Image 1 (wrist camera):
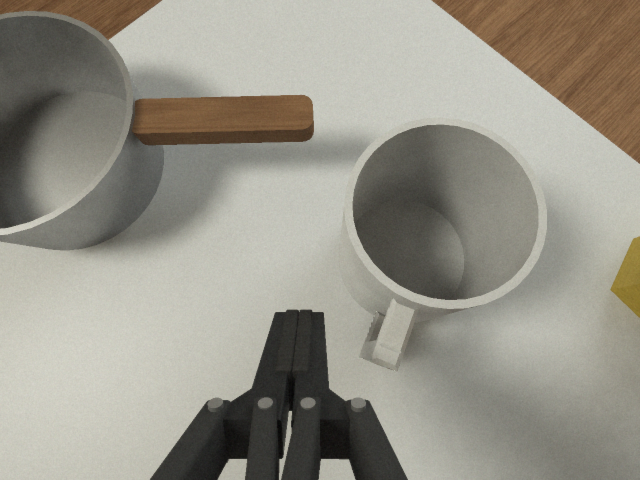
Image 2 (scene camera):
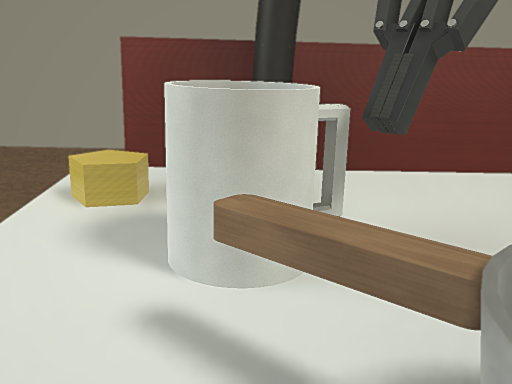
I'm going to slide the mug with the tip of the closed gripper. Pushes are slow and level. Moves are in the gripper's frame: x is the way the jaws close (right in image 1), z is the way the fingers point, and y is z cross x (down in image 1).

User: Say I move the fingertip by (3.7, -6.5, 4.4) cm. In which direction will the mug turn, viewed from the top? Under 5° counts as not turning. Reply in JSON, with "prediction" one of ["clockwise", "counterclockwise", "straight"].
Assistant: {"prediction": "clockwise"}
